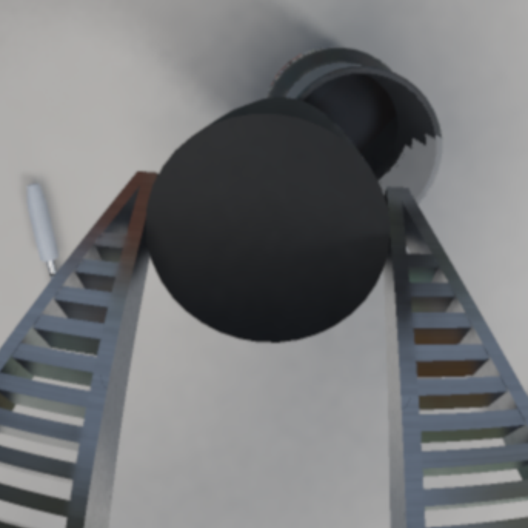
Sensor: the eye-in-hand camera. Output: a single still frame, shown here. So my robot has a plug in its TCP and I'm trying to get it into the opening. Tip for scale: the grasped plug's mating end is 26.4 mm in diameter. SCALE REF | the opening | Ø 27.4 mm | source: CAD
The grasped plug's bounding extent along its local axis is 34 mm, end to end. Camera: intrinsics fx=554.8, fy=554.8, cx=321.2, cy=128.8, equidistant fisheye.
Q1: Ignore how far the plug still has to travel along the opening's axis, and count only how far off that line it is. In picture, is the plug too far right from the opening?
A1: No
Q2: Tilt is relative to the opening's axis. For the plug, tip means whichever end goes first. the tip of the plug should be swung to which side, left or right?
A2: left
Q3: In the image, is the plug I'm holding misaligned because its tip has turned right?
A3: Yes
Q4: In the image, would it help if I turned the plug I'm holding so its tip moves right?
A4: No
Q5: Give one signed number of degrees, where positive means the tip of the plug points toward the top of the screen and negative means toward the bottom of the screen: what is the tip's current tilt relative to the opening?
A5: 3
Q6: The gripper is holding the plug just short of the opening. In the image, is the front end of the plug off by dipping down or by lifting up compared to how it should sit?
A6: up
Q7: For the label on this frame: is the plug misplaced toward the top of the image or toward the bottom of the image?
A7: Bottom
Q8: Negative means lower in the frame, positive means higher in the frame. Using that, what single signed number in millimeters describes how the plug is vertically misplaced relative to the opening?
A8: -2.0 mm
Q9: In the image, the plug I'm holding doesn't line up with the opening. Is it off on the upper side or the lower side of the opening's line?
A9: lower
